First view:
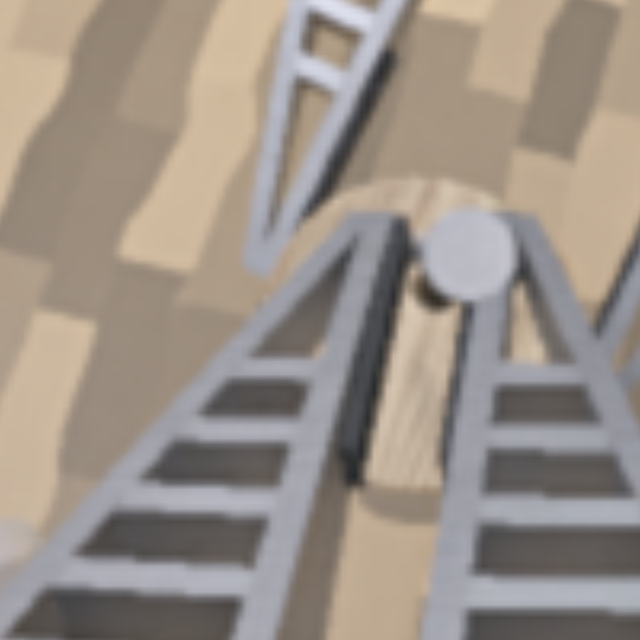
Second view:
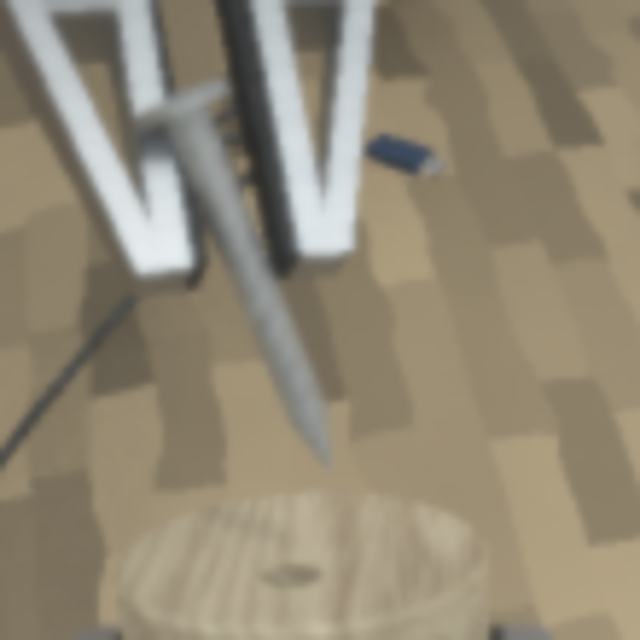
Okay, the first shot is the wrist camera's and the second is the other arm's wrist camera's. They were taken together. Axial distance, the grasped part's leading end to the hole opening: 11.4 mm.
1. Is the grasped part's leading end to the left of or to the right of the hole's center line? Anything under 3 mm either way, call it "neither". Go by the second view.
Right

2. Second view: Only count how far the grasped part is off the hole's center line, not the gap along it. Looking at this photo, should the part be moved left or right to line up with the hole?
It should be moved left.

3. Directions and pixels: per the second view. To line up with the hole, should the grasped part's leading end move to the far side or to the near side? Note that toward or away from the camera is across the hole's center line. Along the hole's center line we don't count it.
Far side

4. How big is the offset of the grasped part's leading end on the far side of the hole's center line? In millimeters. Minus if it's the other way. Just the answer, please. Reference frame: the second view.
-3

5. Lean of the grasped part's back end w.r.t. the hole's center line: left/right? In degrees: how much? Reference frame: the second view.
Left, 18 deg

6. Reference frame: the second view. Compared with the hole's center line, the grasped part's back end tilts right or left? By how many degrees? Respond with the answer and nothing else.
Left, 18 deg

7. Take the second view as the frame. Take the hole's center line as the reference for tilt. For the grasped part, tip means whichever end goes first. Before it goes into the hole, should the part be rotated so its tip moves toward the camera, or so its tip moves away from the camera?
It should be rotated so its tip moves toward the camera.
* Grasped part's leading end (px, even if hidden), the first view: (395, 251)
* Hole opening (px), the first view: (435, 288)
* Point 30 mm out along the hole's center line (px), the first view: (396, 296)
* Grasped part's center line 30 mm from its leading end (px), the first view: (456, 253)
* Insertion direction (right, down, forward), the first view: [0.03, -0.01, 1.00]
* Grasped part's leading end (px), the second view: (330, 469)
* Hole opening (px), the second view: (291, 575)
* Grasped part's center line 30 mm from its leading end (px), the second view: (203, 159)
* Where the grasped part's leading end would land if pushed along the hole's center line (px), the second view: (336, 586)
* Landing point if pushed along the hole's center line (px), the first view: (410, 251)
